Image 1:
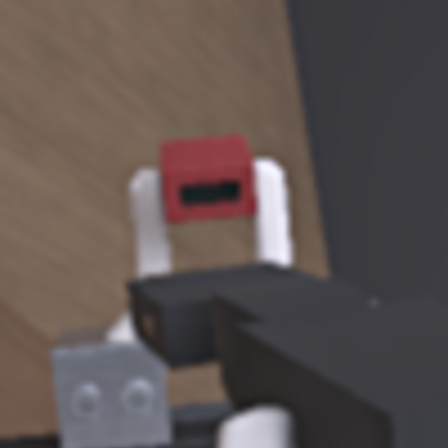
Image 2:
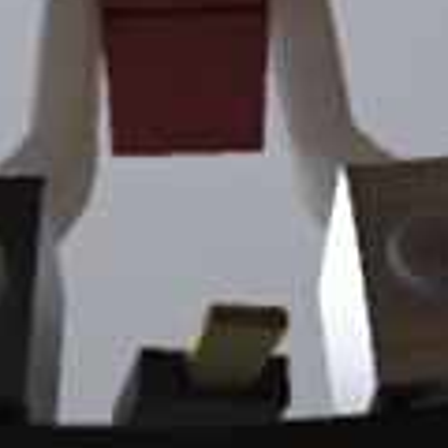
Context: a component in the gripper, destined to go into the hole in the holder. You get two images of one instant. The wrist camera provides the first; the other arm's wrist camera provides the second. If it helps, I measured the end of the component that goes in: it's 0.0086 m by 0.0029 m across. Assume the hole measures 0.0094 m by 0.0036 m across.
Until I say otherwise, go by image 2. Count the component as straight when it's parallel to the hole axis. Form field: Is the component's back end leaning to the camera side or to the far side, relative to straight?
The back end leans 7.4° to the far side.
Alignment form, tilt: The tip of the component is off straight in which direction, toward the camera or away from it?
The tip is off straight by 7.4° toward the camera.
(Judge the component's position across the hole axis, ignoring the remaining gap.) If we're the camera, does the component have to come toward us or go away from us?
away from us
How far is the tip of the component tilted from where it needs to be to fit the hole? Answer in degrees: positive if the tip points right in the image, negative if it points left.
+12.5°
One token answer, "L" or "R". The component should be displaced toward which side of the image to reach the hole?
L
